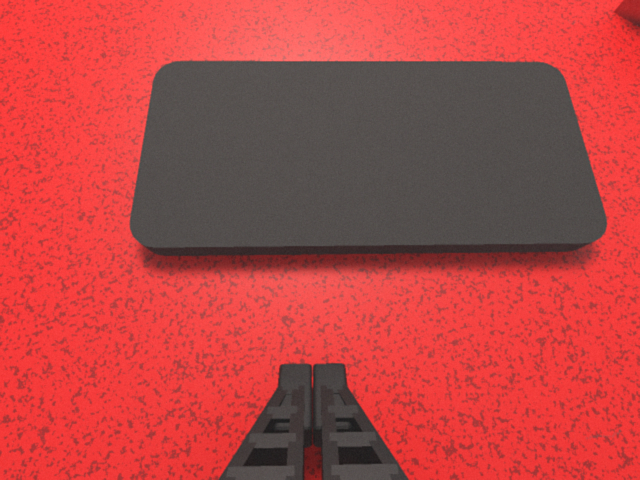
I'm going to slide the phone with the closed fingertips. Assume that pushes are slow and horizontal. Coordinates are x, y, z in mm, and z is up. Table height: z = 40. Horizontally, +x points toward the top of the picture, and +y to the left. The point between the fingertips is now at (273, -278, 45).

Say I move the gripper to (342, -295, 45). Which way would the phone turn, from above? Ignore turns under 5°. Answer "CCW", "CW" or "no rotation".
no rotation

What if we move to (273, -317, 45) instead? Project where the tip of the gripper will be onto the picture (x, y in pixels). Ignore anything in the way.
(440, 372)

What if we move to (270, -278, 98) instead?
(312, 389)
